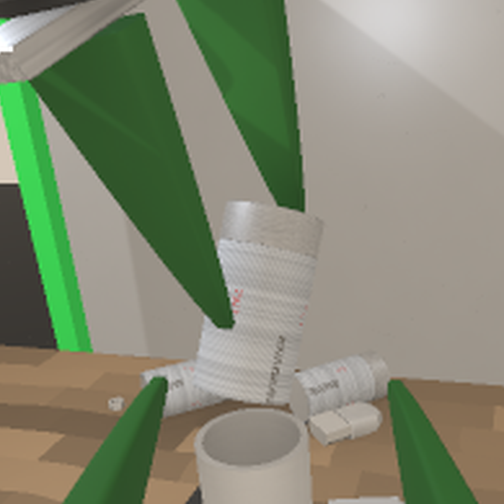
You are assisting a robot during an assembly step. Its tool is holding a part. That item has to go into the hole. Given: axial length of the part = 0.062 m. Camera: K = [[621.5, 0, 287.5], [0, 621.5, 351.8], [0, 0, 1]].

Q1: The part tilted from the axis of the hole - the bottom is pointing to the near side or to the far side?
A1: near side
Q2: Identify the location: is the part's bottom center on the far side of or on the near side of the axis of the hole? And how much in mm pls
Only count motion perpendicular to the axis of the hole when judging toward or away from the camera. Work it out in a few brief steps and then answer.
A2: Bottom at (240, 392), hole at (251, 437)
Gap along the axis ≈ 14.8 mm
Pushed straight in, it lands at (244, 430)
Its miss has a component of 7.5 px to the far side
Scale that way ≈ 1.56 px/mm
Offset = 7.5 / 1.56 = 4.8 mm
Final answer: 4.8 mm to the far side
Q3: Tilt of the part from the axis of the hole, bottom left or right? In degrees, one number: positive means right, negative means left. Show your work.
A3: Bottom at (240, 392)
50 mm back along its center line: (269, 245)
If it were straight, that would be at (225, 248)
The difference has a component of 45.4 px right
At about 3.16 px/mm, that's 45.4 / 3.16 = 14.4 mm
Its tail end leans asin(14.4 / 50) = 17° that way, so its bottom points left
Final answer: -17
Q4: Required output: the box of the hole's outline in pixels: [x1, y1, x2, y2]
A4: [202, 411, 300, 466]
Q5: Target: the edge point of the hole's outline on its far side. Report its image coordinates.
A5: (248, 412)
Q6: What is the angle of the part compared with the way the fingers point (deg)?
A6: 47
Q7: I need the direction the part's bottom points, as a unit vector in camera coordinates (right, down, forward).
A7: [-0.19, 0.98, 0.09]
